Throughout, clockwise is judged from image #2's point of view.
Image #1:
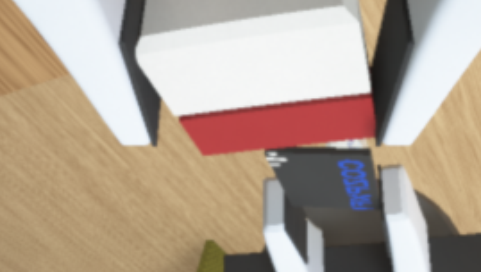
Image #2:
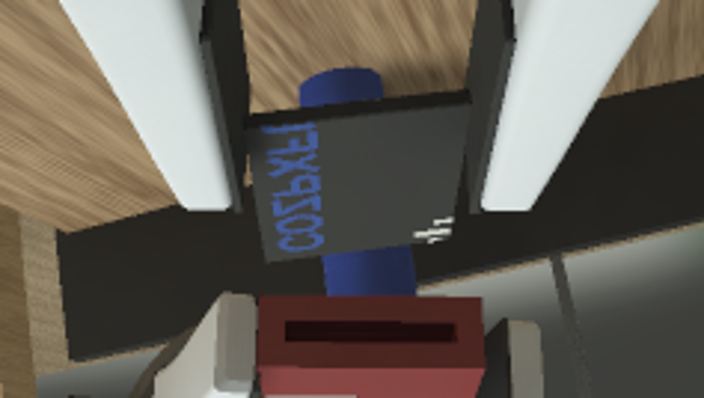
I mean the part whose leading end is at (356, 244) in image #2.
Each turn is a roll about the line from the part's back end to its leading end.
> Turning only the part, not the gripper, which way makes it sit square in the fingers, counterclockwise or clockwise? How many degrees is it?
clockwise, 8 deg
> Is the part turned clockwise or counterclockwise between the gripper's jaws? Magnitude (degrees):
counterclockwise, 8 deg
